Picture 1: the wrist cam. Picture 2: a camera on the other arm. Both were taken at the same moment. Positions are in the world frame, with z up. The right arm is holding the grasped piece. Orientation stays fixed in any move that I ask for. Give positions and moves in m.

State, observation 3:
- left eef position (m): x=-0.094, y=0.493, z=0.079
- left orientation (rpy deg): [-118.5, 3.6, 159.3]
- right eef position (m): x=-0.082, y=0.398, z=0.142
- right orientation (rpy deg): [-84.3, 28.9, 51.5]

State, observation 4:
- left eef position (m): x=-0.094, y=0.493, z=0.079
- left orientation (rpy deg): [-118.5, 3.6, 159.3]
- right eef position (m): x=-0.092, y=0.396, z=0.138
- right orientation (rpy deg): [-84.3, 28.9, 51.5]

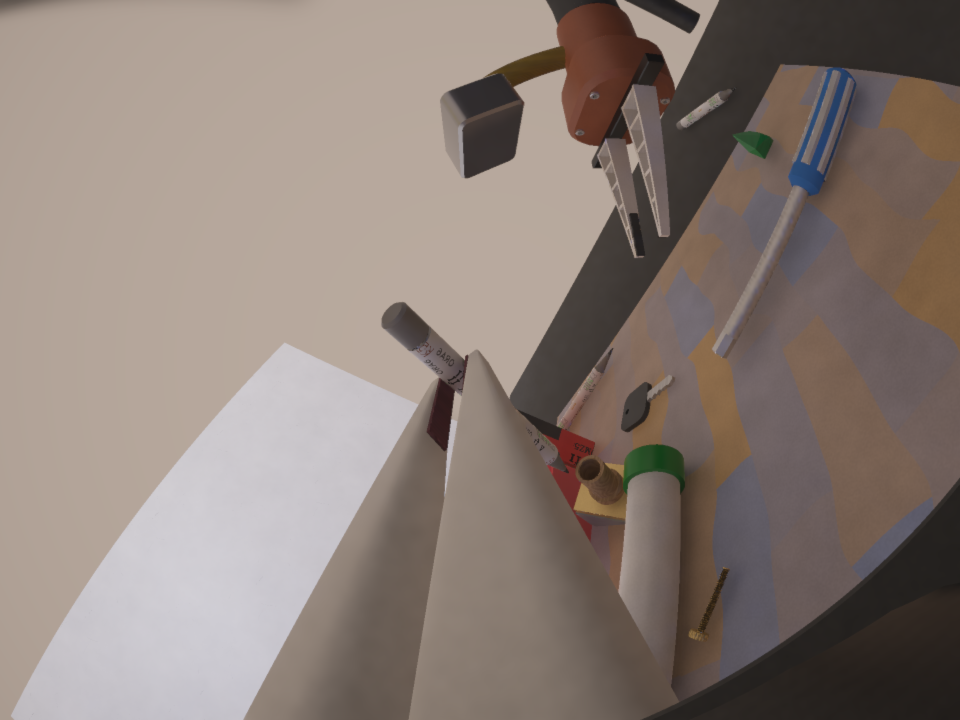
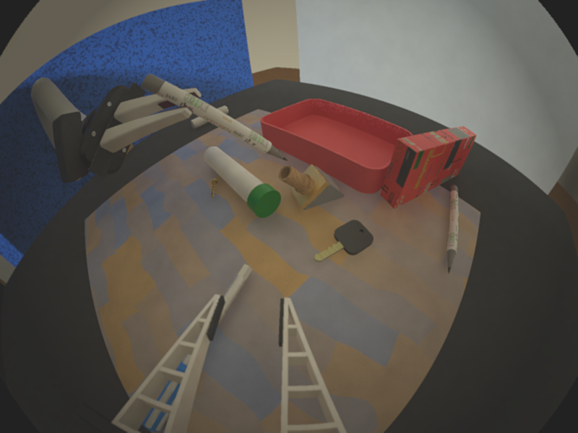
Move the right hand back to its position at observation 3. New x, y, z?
x=-0.082, y=0.398, z=0.142
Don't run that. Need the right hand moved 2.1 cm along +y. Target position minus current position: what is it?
x=0.000, y=0.021, z=0.000
